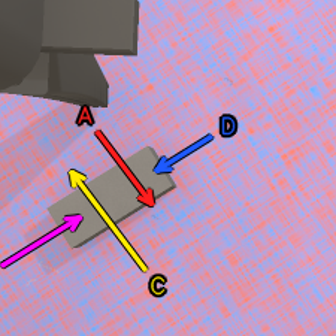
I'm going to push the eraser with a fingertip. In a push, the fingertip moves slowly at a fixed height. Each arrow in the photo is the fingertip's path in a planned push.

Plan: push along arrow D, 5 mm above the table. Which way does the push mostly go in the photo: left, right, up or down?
left

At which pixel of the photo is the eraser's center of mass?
(113, 197)

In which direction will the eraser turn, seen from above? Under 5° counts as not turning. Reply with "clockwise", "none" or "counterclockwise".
none
